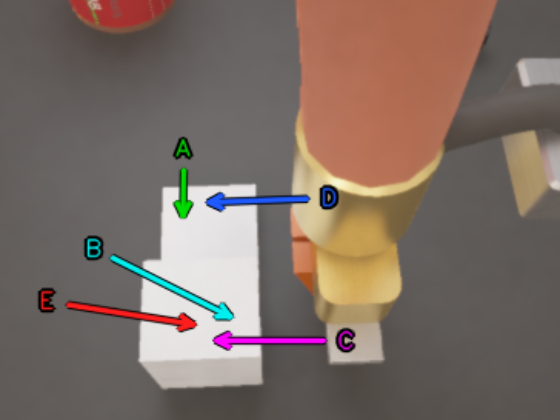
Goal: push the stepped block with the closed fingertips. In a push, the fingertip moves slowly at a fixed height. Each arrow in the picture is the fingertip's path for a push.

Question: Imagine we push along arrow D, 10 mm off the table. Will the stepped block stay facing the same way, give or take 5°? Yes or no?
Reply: No
